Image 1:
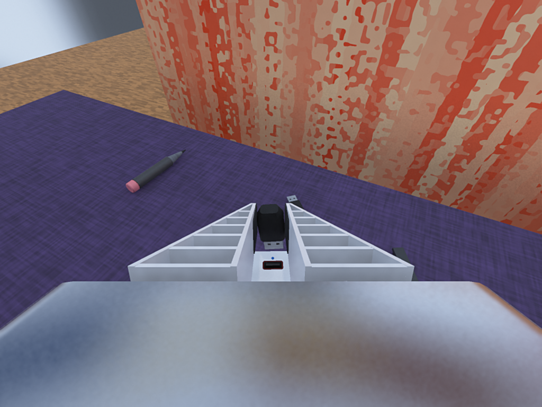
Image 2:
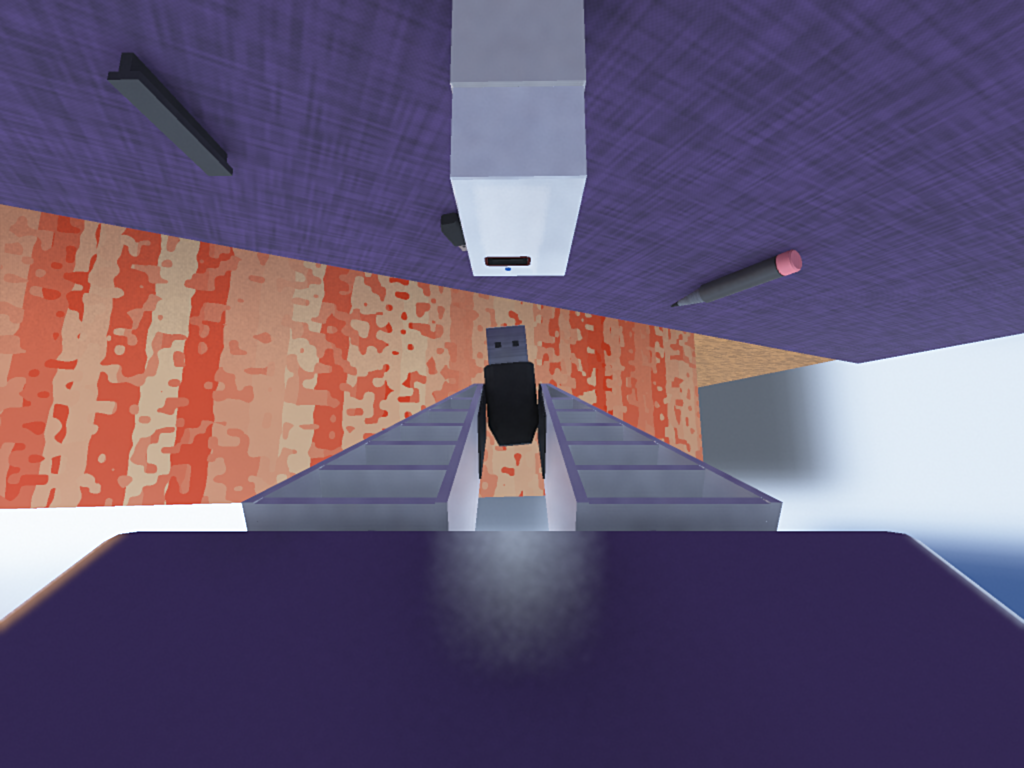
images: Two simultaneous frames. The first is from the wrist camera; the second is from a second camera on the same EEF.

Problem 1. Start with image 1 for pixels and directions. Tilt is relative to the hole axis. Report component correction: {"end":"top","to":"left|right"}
{"end":"top","to":"right"}
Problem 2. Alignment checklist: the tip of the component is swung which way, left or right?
right
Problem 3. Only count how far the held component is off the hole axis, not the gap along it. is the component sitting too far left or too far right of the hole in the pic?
too far right
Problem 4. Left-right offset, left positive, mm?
-0.7 mm
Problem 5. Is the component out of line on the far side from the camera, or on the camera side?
On the far side from the camera, 1.4 mm.
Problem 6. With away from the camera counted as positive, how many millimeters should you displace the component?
-1.4 mm
